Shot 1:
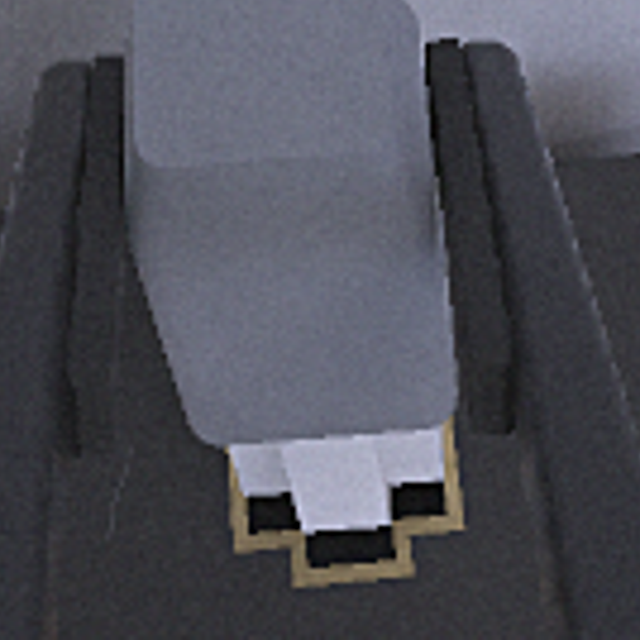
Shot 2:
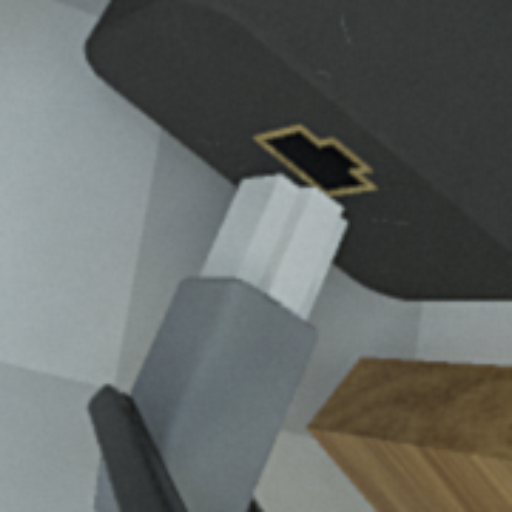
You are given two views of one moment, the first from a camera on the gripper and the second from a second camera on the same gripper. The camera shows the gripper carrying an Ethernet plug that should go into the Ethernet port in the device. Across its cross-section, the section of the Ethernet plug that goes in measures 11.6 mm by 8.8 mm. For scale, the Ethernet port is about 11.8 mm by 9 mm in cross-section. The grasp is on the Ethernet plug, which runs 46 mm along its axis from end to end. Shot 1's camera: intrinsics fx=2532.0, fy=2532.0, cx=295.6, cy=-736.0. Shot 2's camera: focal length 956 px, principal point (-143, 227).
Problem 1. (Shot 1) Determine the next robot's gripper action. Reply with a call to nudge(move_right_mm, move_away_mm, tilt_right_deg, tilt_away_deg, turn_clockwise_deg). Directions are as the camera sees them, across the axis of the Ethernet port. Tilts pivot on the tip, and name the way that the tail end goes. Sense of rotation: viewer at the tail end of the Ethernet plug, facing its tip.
nudge(0.1, 0.0, 4, 0, -2)
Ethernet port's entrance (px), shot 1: (342, 464)
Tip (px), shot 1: (341, 429)
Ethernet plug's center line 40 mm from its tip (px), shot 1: (274, 120)
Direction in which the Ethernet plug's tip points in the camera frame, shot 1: [0.09, 0.69, 0.72]
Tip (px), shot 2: (294, 199)
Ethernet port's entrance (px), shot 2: (313, 162)
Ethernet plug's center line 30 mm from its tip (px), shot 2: (201, 413)
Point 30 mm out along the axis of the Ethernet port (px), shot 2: (210, 362)
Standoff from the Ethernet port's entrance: 5.9 mm
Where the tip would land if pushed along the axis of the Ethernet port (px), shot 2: (314, 162)
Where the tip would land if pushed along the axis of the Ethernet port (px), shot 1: (341, 464)
